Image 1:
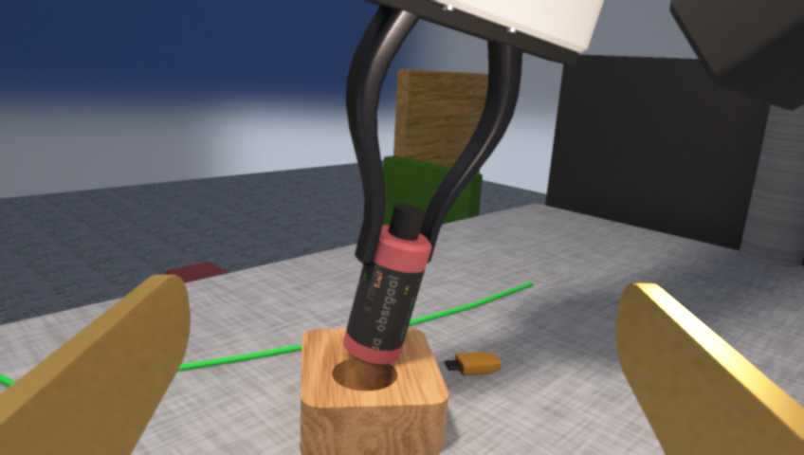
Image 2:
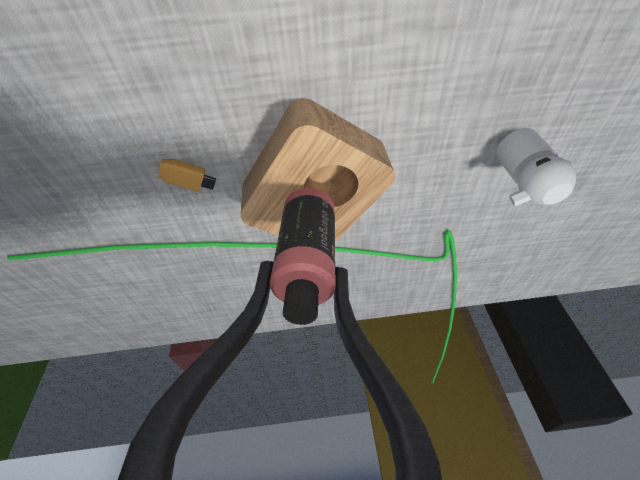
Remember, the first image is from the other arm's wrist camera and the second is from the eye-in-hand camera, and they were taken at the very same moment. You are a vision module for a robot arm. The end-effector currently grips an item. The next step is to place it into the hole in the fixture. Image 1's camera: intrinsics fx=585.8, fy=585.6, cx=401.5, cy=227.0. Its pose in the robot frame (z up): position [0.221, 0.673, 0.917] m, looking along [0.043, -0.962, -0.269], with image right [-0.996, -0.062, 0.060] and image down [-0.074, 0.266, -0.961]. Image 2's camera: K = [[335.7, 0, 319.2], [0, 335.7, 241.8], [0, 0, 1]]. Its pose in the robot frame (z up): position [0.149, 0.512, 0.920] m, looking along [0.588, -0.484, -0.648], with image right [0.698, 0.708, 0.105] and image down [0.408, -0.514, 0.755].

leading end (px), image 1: (370, 351)
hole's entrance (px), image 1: (365, 373)
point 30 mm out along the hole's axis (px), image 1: (368, 309)
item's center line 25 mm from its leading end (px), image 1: (384, 303)
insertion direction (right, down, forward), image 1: [-0.06, 0.96, 0.27]
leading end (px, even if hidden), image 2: (309, 207)
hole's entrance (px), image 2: (331, 187)
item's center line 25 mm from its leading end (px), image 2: (306, 237)
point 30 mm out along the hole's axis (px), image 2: (339, 230)
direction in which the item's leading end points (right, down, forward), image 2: [0.03, -0.65, 0.76]
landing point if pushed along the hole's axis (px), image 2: (309, 204)
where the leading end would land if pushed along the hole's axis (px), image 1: (370, 356)
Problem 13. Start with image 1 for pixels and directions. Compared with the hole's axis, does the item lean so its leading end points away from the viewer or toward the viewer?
away
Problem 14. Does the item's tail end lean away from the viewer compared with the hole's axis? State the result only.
no
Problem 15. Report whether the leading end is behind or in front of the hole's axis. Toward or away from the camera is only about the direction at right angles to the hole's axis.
behind
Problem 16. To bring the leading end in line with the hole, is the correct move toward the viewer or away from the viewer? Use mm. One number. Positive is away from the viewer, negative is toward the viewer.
-16
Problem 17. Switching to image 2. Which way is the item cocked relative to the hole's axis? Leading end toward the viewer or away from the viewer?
away
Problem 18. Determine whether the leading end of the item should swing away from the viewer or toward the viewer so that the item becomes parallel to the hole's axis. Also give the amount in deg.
9 deg toward
